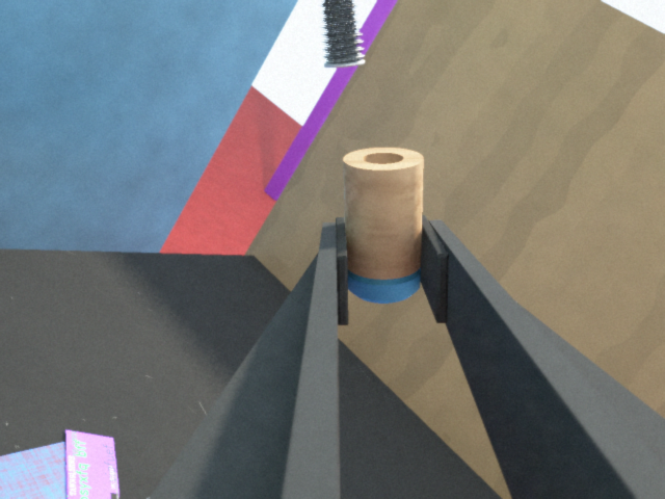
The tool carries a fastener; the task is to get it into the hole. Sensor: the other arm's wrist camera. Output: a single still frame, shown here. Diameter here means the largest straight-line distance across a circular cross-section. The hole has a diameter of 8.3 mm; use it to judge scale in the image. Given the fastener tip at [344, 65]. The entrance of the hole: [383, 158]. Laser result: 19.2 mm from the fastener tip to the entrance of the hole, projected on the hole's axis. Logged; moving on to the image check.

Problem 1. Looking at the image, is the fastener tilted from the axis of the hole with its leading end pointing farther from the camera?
no
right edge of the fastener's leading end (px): [364, 63]
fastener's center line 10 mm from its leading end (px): [339, 8]
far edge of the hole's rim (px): [382, 152]

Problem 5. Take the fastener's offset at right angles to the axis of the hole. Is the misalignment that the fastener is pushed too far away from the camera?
No

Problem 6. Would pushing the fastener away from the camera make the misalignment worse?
No
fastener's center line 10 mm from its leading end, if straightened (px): [342, 8]
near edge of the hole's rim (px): [383, 164]
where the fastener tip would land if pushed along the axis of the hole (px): [346, 165]

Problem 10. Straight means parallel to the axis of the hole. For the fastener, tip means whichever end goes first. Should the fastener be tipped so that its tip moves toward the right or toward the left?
Its tip should move toward the left.

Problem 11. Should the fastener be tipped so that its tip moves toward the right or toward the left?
Its tip should move toward the left.
